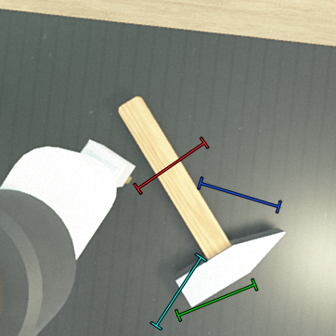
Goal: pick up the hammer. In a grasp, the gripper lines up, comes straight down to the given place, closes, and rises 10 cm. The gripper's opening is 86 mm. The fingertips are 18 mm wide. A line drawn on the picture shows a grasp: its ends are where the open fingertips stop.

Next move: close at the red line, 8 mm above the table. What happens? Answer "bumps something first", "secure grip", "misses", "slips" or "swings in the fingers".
swings in the fingers
